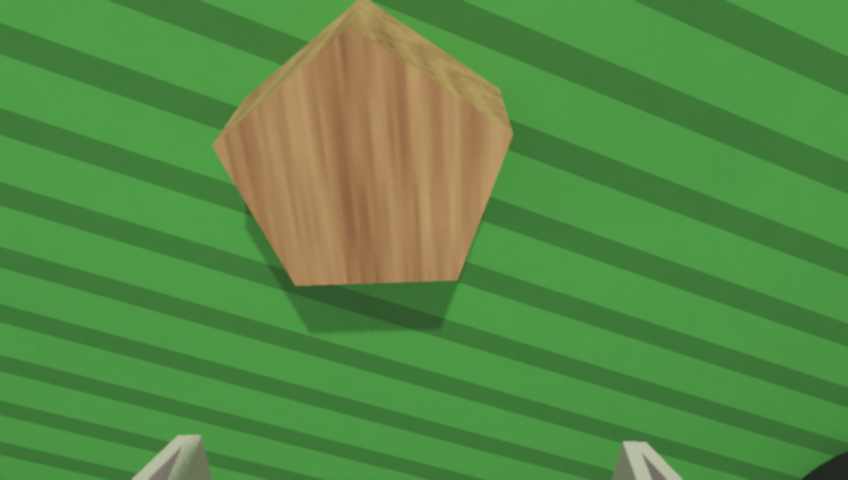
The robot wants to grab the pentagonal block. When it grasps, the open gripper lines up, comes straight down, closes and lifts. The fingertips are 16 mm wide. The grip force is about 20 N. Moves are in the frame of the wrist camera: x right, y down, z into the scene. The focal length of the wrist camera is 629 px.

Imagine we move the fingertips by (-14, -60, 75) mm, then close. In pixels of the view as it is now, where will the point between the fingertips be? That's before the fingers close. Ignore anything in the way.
(372, 185)

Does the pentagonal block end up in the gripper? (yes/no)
yes

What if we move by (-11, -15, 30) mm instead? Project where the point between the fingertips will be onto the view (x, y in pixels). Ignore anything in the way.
(370, 358)

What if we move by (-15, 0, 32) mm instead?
(354, 419)

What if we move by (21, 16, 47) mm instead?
(495, 464)

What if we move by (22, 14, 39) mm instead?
(501, 464)

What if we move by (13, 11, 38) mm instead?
(467, 454)
